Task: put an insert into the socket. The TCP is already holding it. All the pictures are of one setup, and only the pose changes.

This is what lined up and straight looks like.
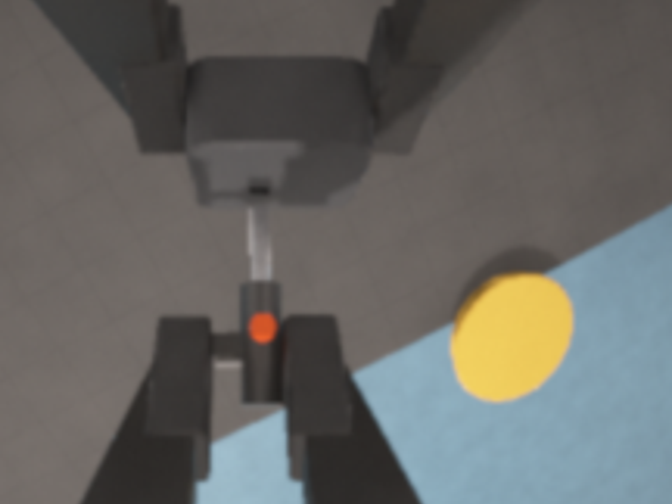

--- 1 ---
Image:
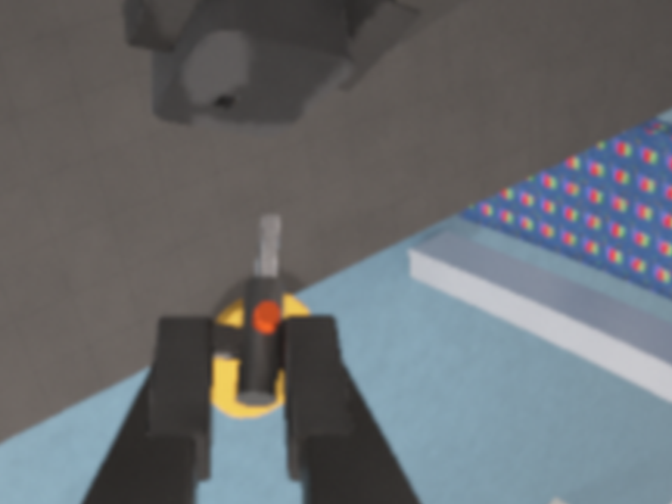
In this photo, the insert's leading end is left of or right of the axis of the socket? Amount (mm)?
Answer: 7.0 mm right
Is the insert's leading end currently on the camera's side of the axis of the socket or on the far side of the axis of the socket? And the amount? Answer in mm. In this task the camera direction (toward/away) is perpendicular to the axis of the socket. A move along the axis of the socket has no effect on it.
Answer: 3.9 mm to the far side
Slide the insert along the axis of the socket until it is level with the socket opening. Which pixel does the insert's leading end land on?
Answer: [260, 109]
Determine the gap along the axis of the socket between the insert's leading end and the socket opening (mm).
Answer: 23.6

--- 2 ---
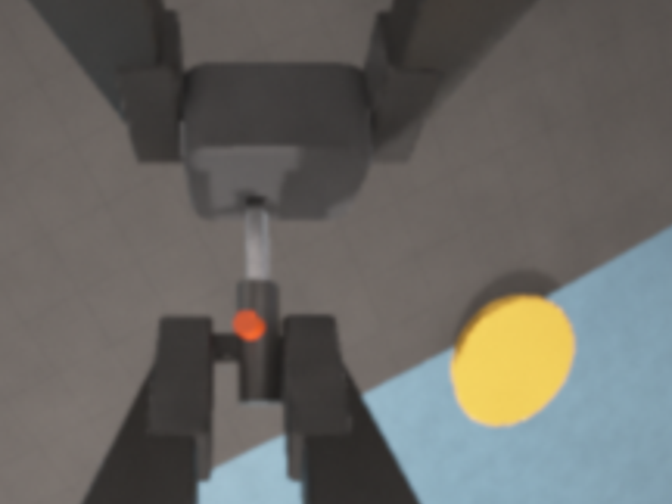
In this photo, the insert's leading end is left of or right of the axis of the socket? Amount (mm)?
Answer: 0.0 mm
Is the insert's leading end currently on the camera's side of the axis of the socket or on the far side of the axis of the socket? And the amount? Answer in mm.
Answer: 2.1 mm to the far side
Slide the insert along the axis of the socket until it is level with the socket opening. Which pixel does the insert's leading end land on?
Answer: [256, 205]
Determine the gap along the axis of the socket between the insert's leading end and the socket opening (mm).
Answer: 1.5

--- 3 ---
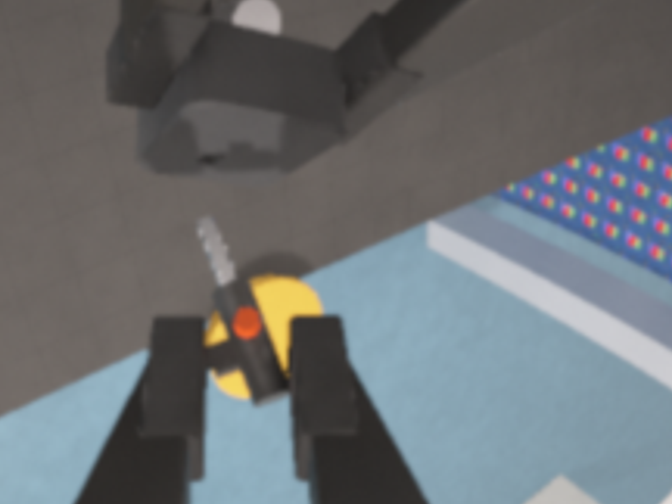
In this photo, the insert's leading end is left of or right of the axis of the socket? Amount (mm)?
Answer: 0.8 mm left
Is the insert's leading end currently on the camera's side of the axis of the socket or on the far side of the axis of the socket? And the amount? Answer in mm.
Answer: 1.6 mm to the far side
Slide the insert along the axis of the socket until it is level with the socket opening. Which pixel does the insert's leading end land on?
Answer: [205, 162]
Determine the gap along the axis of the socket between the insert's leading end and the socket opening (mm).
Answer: 11.7

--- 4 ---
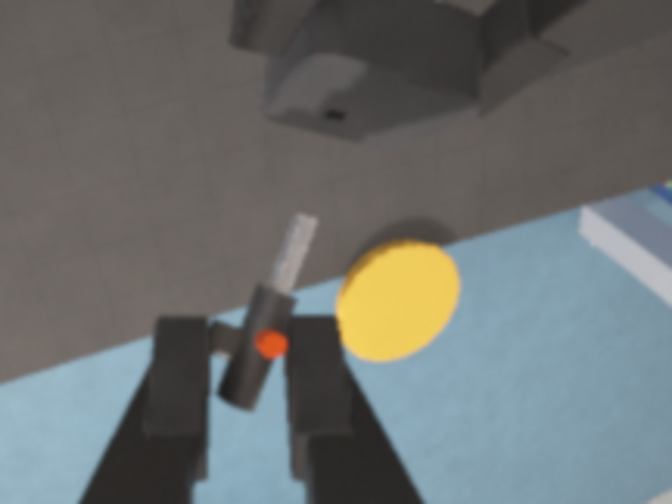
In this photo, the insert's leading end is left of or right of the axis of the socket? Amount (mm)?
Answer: 3.0 mm left
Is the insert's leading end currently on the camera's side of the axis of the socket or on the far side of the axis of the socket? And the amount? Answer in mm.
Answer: 2.7 mm to the far side
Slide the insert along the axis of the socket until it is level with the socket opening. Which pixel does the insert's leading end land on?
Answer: [318, 119]
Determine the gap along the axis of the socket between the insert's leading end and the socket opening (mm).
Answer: 18.1

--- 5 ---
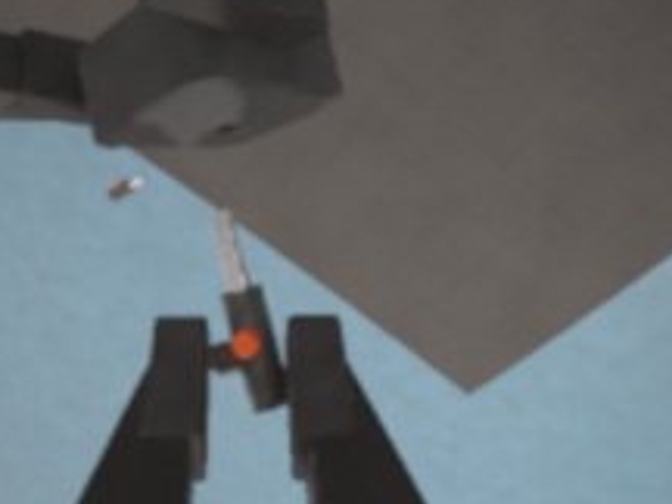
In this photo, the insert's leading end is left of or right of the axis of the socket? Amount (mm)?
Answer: 4.5 mm left
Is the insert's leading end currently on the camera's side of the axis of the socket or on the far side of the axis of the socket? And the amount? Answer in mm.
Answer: 5.0 mm to the far side
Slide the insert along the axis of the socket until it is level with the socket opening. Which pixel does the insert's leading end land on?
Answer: [205, 140]
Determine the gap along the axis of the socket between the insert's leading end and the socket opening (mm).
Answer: 13.0
